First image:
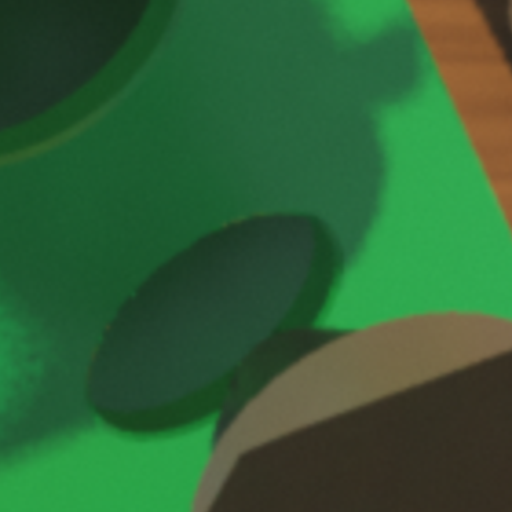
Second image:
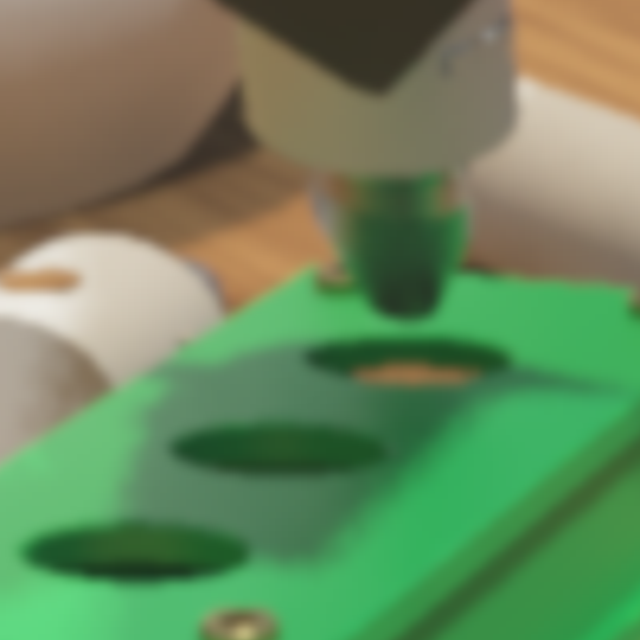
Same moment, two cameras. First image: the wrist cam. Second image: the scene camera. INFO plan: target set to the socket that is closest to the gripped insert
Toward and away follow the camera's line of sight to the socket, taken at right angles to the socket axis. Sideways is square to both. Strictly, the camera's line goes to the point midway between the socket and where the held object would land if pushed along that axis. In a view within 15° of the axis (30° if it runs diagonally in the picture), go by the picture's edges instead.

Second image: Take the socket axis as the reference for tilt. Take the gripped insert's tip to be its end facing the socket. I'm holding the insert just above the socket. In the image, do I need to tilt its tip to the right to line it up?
No
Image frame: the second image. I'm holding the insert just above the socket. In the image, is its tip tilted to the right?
Yes
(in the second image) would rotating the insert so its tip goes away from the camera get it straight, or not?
no
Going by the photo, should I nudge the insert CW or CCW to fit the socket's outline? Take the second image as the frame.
Nudge it 21° CCW.
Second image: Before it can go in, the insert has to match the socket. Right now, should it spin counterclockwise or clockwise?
counterclockwise
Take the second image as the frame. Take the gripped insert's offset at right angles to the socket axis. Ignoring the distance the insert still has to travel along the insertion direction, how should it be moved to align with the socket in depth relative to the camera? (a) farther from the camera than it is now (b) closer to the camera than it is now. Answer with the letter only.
b
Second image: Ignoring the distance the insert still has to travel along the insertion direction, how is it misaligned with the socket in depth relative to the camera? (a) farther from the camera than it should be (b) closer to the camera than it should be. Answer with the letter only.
a
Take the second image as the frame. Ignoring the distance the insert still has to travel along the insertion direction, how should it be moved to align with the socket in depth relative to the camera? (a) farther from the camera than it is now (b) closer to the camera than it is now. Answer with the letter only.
b
